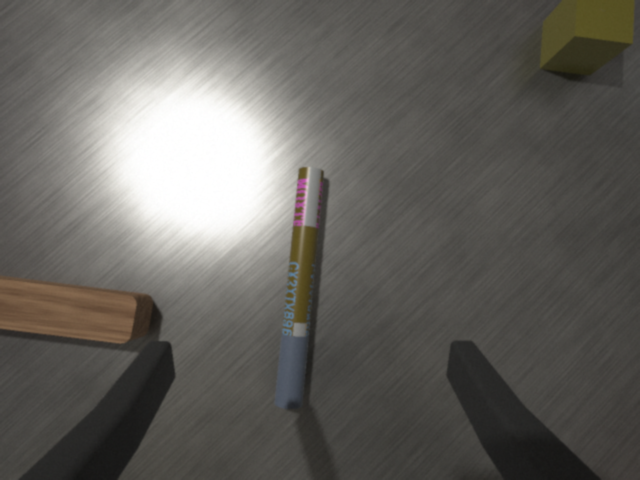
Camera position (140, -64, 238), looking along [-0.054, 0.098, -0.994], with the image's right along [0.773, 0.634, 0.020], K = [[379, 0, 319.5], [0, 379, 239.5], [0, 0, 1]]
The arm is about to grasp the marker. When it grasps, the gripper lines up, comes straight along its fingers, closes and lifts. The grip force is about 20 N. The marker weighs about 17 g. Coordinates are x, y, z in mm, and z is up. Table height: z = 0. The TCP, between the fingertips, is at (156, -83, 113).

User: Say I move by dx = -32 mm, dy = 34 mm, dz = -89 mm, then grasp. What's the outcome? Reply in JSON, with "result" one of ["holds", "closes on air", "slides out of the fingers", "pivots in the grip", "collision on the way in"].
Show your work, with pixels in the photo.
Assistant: Open fingertips: (228, 242) and (383, 243)
Their height above the table: 23 mm
Way in: clear.
Between the pads: nothing. They close 5 mm short of it.
Answer: {"result": "closes on air"}
